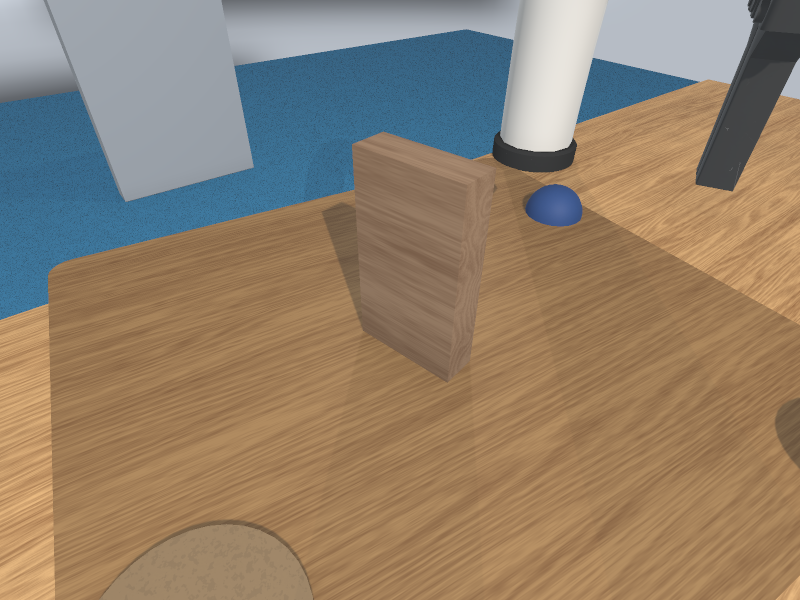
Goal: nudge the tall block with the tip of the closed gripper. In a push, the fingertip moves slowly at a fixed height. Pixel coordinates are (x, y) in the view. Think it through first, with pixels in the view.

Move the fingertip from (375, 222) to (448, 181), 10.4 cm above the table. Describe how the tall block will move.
Center of mass: (417, 264)
The push is 10.4 cm up, and the edge of the base is 1.2 cm past the center of mass.
Tipping takes table friction over about 0.1, and most tables have more.
Answer: It starts to tip over.
